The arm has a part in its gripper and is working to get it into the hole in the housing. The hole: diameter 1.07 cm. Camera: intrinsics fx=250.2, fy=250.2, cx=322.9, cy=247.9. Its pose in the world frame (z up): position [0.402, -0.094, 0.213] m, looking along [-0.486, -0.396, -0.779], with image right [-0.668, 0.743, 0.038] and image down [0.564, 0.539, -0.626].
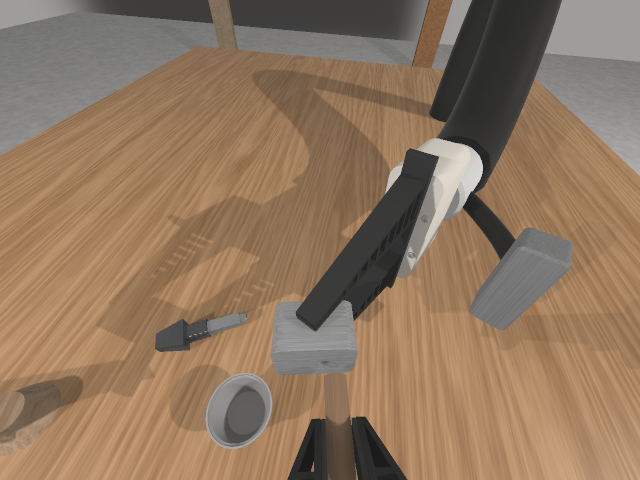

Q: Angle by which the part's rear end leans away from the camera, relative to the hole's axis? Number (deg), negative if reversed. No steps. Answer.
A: 0

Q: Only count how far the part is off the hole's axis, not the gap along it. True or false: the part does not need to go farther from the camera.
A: False

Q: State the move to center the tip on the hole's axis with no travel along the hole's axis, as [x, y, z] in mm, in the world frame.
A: [2.5, -2.2, -2.3]

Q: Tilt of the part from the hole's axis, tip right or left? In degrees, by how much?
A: 0 degrees

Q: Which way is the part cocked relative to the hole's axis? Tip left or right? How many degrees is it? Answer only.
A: 0 degrees

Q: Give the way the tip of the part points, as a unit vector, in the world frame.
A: [-0.71, -0.69, -0.11]

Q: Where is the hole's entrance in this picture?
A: (326,365)

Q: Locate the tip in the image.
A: (335,376)

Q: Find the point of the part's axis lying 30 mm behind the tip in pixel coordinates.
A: (341,466)

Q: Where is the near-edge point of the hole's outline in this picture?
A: (326,360)

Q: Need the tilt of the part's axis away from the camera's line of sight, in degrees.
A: 72 degrees

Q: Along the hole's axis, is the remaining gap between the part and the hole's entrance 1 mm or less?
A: No

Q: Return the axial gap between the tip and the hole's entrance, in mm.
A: 6 mm

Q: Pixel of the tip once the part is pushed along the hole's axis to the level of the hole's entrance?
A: (334,363)

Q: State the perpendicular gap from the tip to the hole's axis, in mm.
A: 4 mm
